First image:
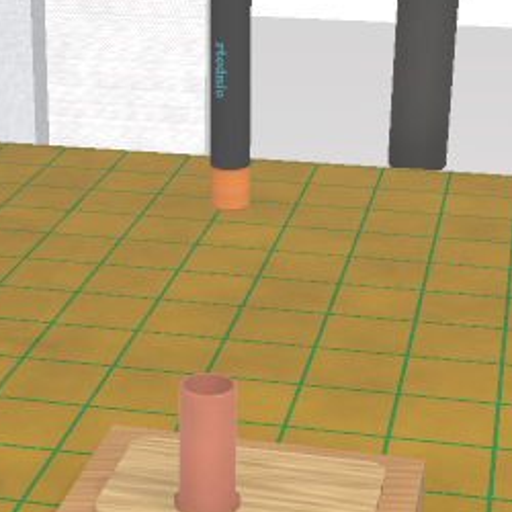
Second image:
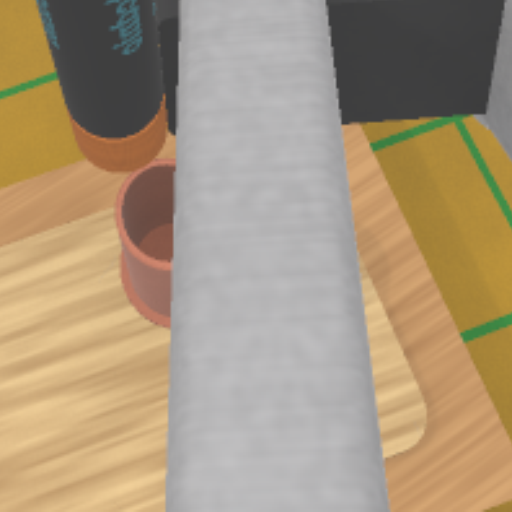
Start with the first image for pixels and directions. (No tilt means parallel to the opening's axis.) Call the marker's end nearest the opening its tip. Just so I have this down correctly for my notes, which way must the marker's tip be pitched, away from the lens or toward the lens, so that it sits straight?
Toward
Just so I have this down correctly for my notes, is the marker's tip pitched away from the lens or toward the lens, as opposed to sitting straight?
Away
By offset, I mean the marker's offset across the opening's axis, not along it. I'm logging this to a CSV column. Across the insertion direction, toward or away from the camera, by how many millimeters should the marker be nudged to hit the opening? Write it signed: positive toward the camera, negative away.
2.0
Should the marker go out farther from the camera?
No
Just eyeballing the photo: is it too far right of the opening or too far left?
It's too far right.
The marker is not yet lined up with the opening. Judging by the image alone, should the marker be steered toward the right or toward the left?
Toward the left
